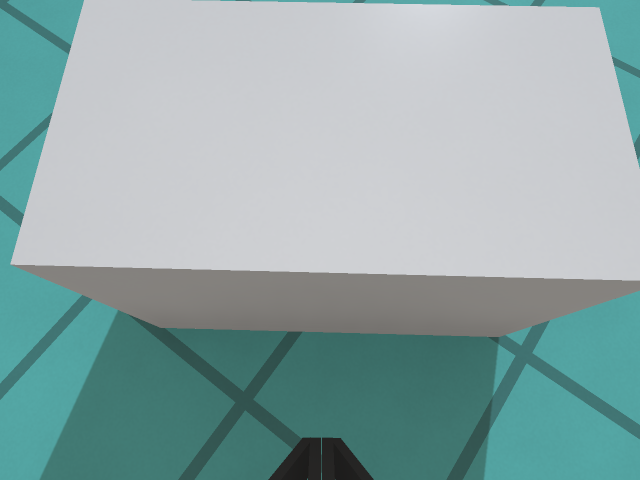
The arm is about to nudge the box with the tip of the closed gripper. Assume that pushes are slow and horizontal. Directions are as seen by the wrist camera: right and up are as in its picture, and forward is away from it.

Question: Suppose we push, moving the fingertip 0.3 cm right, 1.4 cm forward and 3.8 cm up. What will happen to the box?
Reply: It slides along with almost no turn.

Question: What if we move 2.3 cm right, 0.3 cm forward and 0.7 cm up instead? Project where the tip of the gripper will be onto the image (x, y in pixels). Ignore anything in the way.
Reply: (429, 410)
